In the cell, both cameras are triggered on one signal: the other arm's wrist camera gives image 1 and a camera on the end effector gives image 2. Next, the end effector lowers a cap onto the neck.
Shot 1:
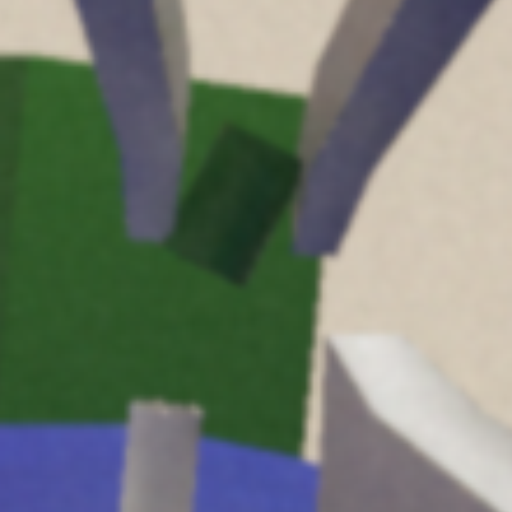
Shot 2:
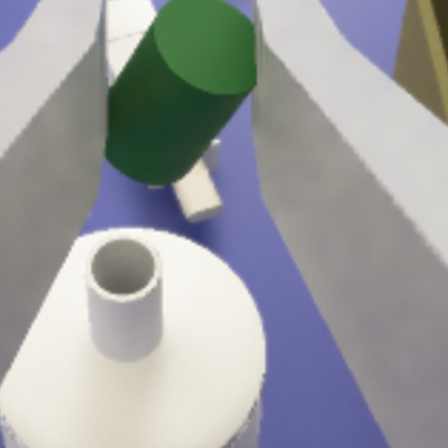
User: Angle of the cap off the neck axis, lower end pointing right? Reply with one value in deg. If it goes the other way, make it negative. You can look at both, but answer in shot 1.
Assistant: -22.1

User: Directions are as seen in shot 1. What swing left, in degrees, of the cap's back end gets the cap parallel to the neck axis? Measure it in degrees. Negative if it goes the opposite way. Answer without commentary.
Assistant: 22.1

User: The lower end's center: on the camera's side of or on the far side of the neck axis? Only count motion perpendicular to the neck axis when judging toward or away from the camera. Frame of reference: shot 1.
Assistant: Far side

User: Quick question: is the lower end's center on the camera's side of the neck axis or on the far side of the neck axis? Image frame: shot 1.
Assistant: Far side

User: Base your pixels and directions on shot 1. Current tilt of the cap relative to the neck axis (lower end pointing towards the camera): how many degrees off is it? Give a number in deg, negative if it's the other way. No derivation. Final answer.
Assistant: -1.2
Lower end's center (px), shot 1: (201, 266)
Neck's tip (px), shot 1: (166, 407)
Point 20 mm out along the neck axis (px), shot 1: (179, 274)
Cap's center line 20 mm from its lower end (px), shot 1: (263, 148)
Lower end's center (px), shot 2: (146, 136)
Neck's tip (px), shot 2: (123, 266)
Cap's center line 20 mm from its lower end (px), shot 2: (207, 48)
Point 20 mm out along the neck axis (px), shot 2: (118, 183)
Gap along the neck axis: 21 mm
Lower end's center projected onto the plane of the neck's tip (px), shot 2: (148, 227)
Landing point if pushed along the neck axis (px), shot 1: (188, 405)

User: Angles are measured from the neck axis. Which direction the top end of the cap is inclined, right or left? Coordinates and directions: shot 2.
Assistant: It is inclined to the right.
